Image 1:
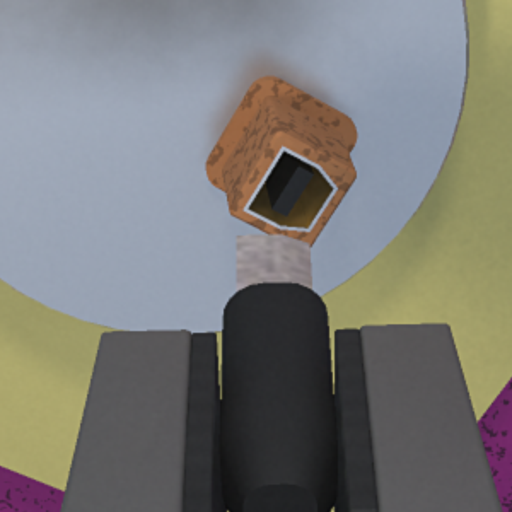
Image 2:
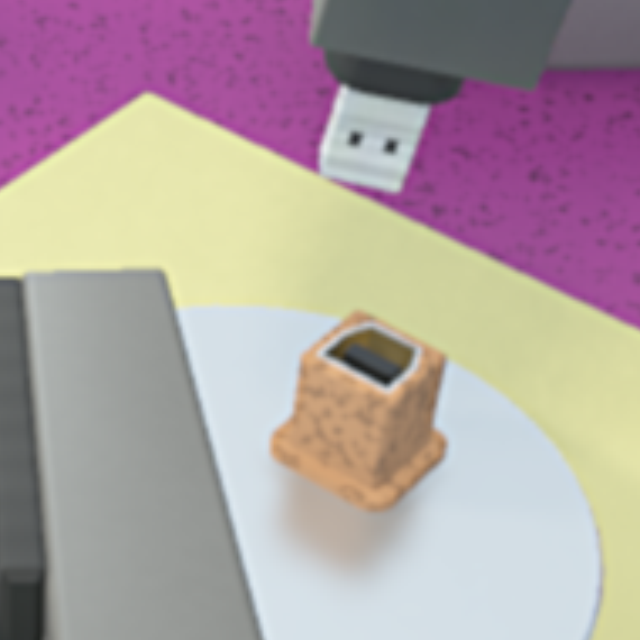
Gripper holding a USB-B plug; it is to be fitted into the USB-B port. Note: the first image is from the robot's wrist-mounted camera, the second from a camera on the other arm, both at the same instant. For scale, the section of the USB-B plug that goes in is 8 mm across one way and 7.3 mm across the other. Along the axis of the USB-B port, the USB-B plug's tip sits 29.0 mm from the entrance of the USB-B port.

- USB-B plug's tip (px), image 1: (274,266)
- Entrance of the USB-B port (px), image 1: (293,194)
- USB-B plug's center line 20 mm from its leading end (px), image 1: (277,390)
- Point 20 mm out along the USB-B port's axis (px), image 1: (314,268)
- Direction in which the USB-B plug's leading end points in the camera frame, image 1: [-0.02, -0.63, 0.77]
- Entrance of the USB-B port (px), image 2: (374,354)
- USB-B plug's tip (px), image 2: (359,161)
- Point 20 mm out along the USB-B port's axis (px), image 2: (400,208)
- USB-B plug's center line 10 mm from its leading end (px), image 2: (386,85)
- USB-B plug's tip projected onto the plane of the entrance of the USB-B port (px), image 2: (325,379)
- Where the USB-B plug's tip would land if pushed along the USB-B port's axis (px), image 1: (249,157)
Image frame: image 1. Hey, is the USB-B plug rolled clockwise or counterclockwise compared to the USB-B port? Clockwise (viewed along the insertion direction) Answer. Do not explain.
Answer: Counterclockwise
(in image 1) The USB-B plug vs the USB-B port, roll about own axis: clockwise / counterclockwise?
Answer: Counterclockwise
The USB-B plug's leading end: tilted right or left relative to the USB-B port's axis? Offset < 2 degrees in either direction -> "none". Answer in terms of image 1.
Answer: Right
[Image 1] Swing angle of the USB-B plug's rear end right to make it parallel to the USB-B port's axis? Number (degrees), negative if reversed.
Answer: 6.6
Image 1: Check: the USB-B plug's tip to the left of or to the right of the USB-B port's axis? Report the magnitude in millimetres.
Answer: Left, 4.1 mm
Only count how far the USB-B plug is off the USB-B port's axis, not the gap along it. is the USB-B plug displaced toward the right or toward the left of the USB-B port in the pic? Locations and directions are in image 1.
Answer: toward the left
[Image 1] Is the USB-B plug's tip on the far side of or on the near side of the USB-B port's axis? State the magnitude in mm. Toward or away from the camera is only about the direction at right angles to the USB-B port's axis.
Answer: Near side, 6.2 mm
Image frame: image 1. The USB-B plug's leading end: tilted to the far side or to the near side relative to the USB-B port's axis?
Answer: Near side
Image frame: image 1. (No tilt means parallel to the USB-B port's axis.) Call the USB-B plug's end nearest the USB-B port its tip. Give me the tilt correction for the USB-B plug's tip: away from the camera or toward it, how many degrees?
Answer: Away from the camera, 6.1°
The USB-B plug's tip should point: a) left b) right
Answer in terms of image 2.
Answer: b
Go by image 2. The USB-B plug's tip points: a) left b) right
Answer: a
